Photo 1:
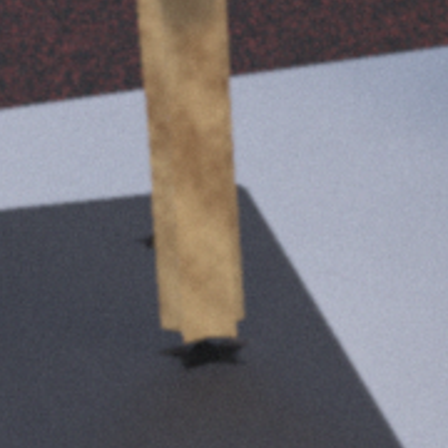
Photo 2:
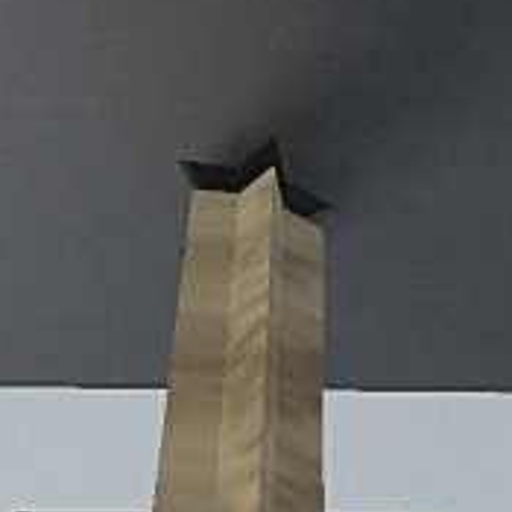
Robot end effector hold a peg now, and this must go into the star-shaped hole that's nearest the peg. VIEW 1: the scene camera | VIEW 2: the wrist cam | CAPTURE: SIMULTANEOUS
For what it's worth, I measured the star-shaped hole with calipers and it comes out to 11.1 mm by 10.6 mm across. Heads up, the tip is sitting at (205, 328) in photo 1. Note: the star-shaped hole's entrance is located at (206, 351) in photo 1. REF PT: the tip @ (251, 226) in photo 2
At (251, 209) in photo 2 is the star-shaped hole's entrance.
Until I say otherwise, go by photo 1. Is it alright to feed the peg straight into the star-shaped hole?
Yes. It's lined up and straight, so guide it straight in.
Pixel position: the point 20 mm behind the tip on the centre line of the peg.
(194, 170)
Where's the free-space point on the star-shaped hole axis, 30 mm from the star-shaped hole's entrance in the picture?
(190, 111)
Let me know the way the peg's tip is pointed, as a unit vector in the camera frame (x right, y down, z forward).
[0.06, 0.94, 0.33]
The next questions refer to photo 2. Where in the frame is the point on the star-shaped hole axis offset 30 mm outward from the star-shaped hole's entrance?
(242, 422)
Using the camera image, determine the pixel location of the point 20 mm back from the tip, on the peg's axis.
(242, 364)
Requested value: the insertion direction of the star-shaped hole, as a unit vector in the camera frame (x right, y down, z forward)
[0.02, -0.59, 0.81]
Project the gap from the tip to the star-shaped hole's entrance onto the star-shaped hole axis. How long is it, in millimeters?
3 mm
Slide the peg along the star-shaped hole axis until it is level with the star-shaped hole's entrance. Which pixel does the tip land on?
(251, 209)
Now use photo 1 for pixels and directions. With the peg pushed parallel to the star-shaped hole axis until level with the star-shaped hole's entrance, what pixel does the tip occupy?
(206, 351)
